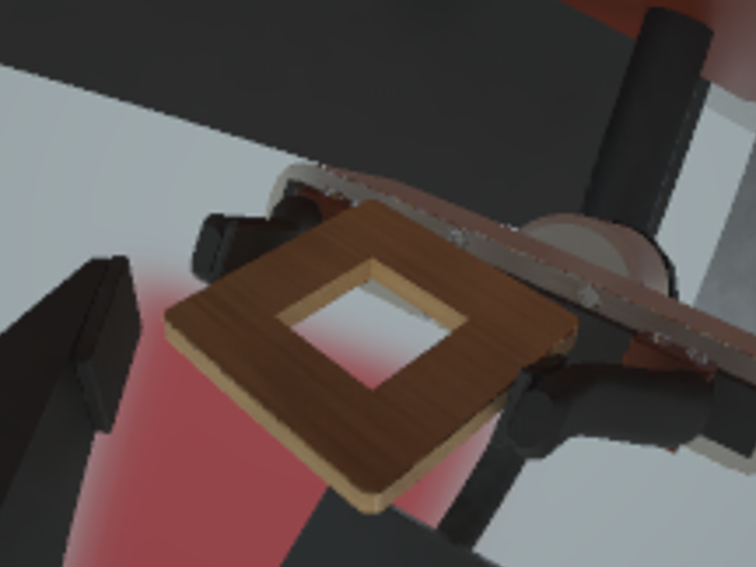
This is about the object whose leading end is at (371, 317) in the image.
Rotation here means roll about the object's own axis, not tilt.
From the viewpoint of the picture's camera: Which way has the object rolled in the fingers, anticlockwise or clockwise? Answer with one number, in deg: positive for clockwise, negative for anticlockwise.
9
